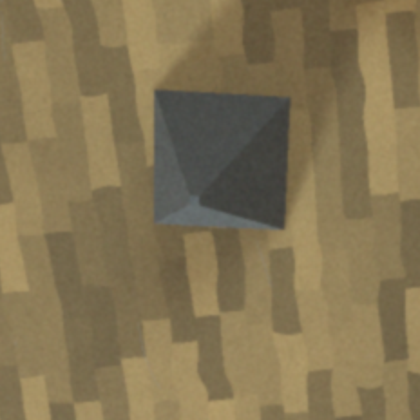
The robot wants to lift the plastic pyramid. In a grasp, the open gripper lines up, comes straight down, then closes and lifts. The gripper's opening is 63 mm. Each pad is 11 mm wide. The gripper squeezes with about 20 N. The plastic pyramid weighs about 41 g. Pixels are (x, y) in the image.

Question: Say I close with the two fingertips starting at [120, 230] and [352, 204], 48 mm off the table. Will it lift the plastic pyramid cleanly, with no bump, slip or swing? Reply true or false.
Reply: true
